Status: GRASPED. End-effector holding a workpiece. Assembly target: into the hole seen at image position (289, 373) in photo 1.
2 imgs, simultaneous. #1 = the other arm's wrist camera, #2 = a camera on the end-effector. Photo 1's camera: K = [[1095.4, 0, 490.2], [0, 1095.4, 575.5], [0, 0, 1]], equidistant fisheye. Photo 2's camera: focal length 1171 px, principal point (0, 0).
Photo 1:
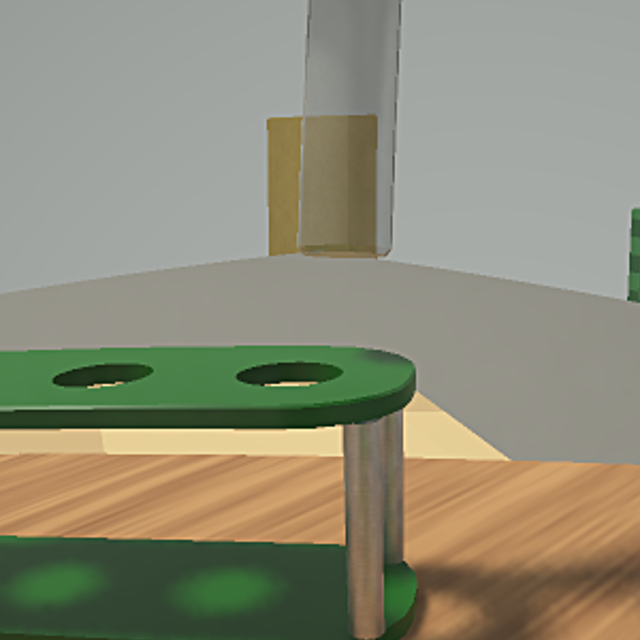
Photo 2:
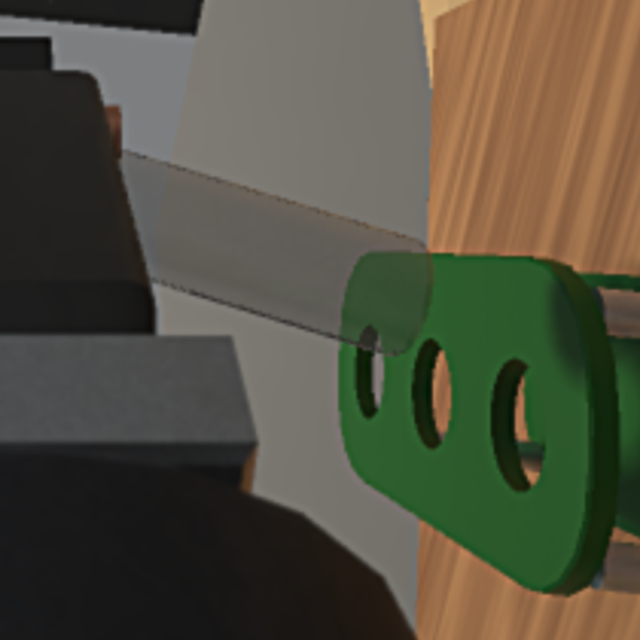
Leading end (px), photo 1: (344, 255)
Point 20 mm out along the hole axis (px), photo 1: (285, 231)
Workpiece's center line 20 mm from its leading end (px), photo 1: (349, 123)
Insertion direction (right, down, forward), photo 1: [-0.02, 0.92, 0.40]
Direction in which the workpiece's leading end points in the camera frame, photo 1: [-0.03, 0.98, 0.22]
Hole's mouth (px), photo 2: (516, 424)
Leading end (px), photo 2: (410, 299)
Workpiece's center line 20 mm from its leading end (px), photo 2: (245, 248)
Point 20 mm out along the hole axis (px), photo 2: (348, 406)
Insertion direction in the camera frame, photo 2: [0.99, 0.10, -0.02]
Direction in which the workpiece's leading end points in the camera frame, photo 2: [0.96, 0.29, -0.05]
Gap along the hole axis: 15.1 mm
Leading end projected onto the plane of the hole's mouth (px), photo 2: (540, 313)
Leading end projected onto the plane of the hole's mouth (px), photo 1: (345, 354)
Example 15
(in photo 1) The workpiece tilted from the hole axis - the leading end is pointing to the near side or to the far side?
Near side
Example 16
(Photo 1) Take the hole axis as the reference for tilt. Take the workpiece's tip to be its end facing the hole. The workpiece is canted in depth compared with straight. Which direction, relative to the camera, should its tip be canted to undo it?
Away from the camera
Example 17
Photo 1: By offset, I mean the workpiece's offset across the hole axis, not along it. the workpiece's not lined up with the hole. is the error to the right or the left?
to the right
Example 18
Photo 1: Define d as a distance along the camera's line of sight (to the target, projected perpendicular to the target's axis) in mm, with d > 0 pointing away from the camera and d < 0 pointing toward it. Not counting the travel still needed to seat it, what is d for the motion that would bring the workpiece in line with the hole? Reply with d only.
-11.9
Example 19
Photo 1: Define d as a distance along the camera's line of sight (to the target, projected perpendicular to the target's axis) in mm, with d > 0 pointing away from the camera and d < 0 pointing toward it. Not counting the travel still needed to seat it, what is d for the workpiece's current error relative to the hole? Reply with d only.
11.9
